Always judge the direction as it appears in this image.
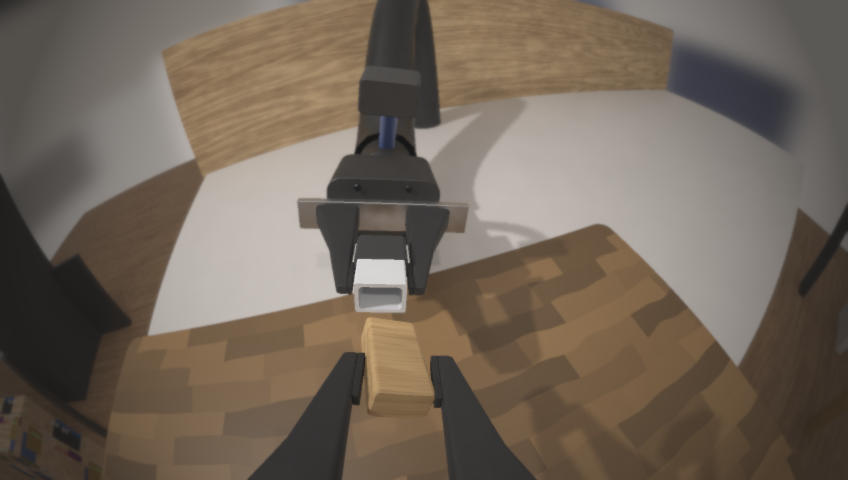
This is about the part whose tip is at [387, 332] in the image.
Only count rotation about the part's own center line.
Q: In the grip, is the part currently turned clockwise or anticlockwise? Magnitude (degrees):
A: 13.8° clockwise

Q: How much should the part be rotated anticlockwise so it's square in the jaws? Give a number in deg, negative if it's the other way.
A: 13.8
